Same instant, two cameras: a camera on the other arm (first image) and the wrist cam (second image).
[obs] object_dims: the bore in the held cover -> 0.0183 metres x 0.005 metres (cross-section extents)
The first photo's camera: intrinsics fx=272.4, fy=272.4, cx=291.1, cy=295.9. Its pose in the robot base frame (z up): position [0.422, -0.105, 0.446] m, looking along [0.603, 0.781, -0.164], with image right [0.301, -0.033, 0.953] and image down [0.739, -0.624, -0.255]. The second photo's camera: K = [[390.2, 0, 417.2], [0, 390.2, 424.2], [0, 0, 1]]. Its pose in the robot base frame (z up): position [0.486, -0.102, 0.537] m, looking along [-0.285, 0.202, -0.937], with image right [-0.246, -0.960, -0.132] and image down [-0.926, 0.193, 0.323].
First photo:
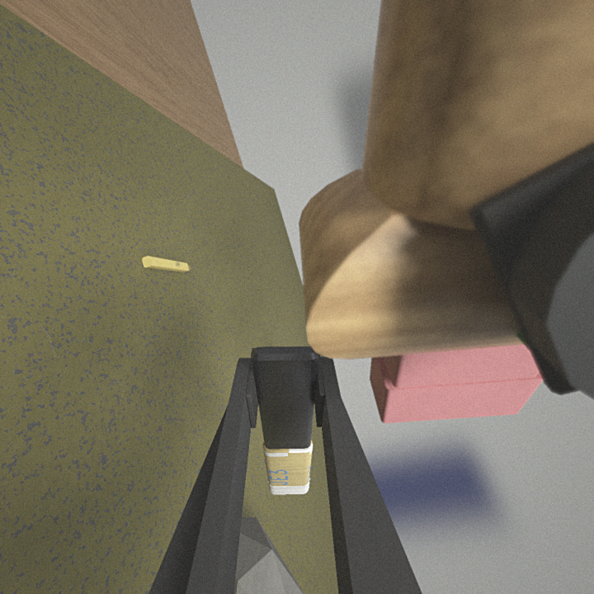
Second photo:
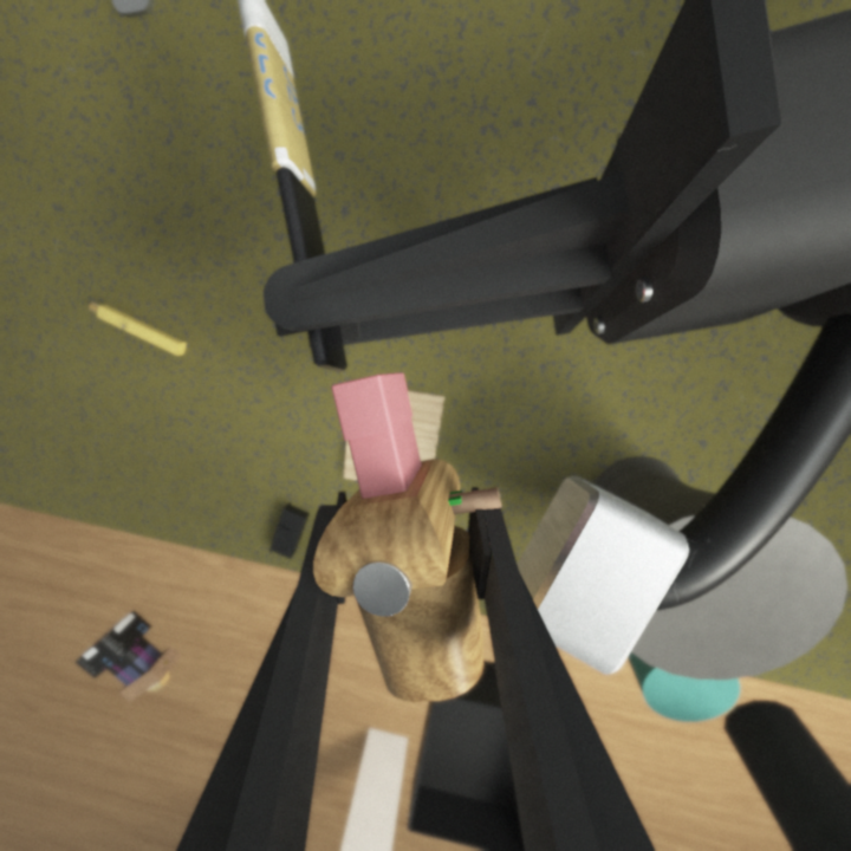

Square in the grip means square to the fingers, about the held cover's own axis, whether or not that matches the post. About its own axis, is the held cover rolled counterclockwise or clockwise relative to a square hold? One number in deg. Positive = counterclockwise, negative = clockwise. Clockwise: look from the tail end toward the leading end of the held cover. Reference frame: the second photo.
10
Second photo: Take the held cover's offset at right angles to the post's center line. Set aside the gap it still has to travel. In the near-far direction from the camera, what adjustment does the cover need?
Move it farther from the camera.
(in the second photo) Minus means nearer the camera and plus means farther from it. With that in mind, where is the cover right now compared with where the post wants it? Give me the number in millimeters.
-33 mm
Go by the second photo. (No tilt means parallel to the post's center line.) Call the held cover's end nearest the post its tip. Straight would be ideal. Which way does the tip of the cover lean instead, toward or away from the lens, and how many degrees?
Toward the lens, 6°
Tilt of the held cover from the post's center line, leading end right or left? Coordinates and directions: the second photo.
Left
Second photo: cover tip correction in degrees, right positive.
2
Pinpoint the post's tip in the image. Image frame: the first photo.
(284, 350)
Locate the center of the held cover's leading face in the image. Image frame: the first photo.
(437, 394)
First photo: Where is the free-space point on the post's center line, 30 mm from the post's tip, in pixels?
(281, 248)
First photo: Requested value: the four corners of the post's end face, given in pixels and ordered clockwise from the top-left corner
(255, 347), (313, 346), (314, 353), (254, 354)
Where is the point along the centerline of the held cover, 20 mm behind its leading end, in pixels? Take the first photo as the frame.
(466, 315)
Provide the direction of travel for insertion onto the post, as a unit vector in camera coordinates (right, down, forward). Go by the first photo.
[0.00, 0.78, 0.62]
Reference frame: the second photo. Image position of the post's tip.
(332, 368)
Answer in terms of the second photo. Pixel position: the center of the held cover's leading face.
(371, 378)
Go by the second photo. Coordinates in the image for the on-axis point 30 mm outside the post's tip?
(352, 470)
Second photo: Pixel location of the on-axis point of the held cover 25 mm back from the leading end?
(397, 491)
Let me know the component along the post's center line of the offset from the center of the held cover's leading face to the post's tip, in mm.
10
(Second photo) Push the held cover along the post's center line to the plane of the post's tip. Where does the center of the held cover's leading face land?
(362, 333)
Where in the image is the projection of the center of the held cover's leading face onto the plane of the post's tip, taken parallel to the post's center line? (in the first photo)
(422, 419)
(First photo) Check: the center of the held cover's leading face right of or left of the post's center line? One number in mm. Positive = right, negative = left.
33
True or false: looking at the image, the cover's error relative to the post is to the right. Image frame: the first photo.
True
